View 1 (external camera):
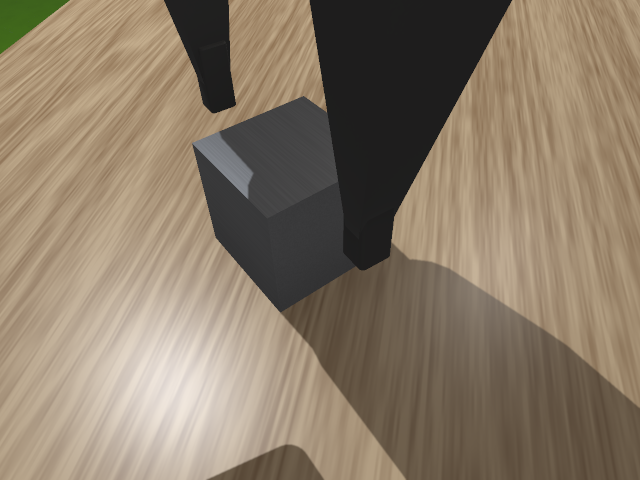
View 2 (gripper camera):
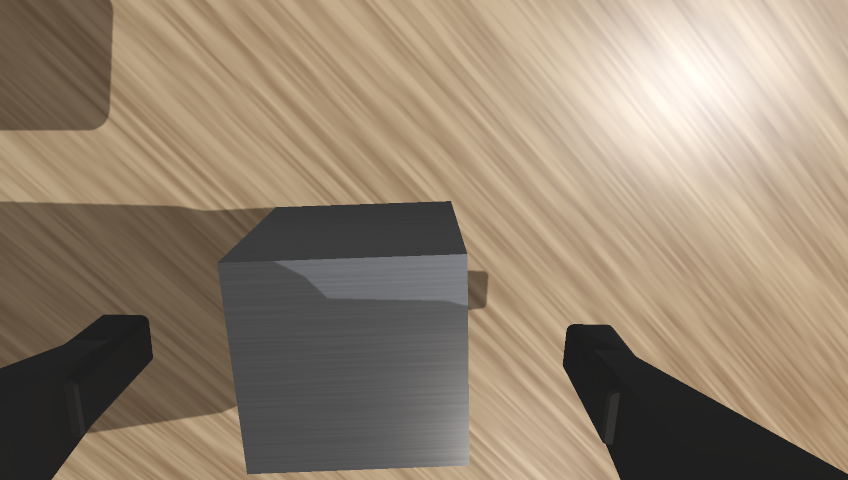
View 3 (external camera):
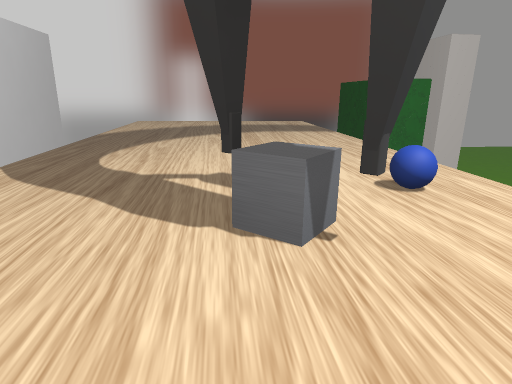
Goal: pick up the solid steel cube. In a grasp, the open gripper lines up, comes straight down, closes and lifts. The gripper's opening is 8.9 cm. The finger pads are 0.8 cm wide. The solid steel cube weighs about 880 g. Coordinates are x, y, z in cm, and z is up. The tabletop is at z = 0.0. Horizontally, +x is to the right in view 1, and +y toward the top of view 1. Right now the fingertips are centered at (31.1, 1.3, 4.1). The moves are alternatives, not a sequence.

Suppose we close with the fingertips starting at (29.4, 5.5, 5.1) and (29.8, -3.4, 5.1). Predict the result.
The fingers miss it, and close on air.

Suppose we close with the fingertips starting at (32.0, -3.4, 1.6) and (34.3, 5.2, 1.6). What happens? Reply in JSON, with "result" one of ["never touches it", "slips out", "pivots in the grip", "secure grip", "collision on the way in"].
{"result": "slips out"}

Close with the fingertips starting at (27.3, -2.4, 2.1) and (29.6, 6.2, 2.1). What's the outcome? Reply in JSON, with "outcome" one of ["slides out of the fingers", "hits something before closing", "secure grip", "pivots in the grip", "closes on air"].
{"outcome": "slides out of the fingers"}

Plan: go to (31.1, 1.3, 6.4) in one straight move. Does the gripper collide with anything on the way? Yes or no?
No

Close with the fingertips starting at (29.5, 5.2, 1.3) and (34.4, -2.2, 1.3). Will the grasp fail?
No.

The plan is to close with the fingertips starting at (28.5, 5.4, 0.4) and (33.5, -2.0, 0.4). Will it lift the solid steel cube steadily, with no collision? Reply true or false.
true

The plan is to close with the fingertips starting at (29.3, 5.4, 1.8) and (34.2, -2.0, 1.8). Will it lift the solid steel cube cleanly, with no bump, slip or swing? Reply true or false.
true

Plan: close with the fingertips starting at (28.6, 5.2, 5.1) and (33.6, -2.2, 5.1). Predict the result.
The fingers miss it, and close on air.

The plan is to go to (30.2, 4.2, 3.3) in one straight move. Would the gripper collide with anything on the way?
Yes

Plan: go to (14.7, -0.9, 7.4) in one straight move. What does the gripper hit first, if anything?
Nothing
